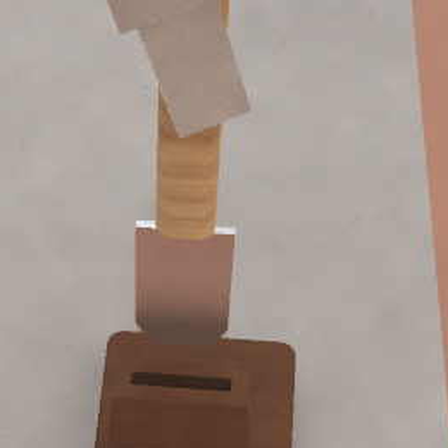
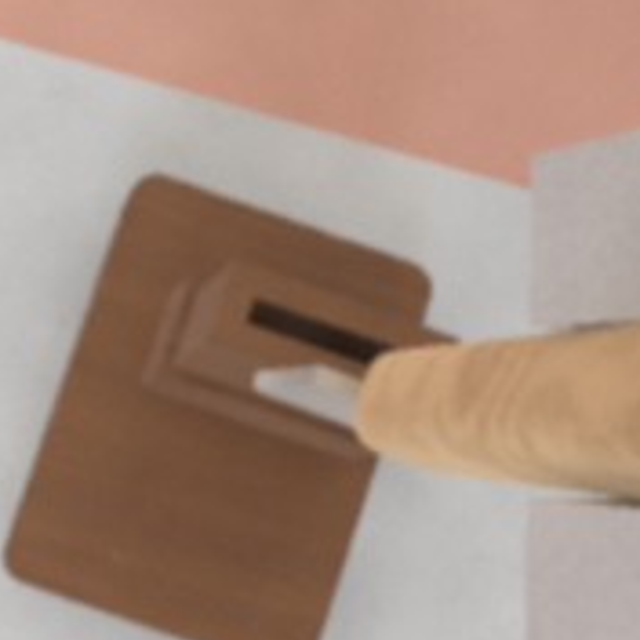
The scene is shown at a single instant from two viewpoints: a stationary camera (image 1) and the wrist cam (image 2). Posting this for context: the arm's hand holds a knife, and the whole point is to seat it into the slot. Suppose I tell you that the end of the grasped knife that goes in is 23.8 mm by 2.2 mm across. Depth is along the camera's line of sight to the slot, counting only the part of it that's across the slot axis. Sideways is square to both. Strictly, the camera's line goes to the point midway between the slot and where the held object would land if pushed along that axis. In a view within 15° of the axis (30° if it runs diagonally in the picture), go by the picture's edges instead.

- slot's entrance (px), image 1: (181, 381)
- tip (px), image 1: (180, 343)
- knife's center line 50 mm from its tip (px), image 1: (186, 202)
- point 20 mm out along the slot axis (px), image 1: (183, 336)
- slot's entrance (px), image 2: (334, 339)
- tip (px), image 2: (322, 410)
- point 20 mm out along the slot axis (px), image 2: (379, 316)
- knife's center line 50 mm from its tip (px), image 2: (438, 412)
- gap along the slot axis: 2 mm
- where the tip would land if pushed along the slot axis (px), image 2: (318, 412)
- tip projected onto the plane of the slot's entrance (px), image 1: (180, 347)
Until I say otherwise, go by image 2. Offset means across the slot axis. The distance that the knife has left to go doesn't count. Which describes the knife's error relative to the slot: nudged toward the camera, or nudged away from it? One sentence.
It's nudged toward the camera.
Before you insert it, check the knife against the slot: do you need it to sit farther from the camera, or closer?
Farther
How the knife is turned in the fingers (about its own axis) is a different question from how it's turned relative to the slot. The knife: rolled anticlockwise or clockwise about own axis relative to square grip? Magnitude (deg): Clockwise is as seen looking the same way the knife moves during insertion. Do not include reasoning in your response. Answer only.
clockwise, 20 deg
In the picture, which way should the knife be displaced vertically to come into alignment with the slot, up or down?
Up
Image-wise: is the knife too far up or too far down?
Too far down
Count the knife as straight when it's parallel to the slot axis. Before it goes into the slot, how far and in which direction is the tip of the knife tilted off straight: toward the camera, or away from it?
4° away from the camera
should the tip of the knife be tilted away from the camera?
no
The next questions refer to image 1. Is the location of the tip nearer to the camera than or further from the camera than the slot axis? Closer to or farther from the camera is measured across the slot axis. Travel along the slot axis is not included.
further
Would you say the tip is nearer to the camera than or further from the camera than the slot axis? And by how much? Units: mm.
further, 11 mm
